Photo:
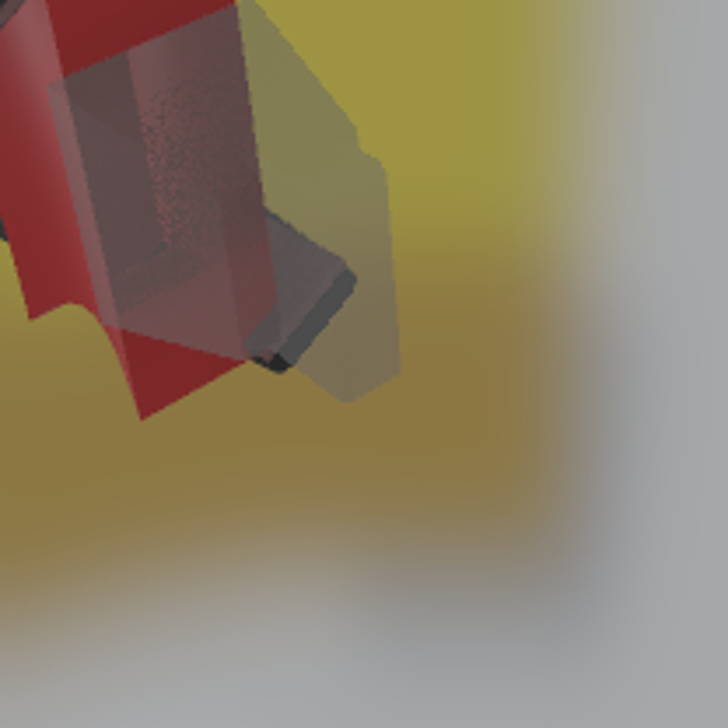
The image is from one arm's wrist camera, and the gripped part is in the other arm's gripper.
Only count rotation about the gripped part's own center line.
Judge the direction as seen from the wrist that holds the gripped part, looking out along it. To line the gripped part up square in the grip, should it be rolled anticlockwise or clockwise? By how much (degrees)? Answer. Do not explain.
Clockwise, 28 deg
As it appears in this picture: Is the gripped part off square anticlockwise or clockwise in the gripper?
Clockwise
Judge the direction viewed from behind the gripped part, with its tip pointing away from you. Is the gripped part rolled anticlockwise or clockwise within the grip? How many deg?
Anticlockwise, 28 deg
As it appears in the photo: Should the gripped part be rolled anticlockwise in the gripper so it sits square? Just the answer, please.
Yes
